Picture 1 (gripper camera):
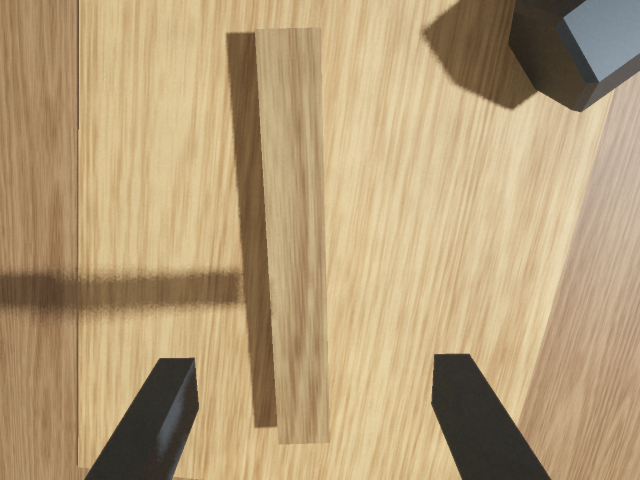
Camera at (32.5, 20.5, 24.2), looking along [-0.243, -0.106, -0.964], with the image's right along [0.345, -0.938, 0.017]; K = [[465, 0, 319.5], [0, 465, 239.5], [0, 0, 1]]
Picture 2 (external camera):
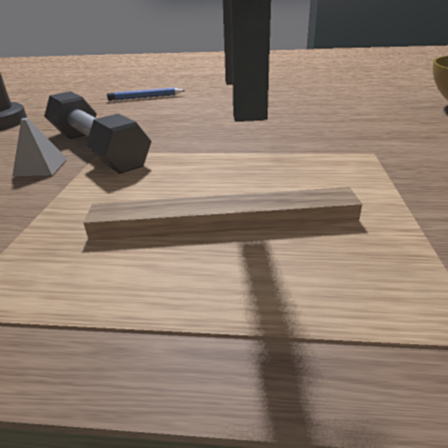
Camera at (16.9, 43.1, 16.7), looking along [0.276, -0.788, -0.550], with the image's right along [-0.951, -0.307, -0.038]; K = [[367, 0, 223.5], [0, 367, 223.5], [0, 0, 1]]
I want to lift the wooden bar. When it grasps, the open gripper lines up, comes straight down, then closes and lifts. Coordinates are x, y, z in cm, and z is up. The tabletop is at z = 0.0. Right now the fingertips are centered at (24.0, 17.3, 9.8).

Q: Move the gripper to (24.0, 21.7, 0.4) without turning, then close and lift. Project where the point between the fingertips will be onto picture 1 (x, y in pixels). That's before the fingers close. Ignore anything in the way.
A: (236, 258)

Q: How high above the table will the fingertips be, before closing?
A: 0.4 cm

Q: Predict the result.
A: A finger hits the wooden bar on the way in.
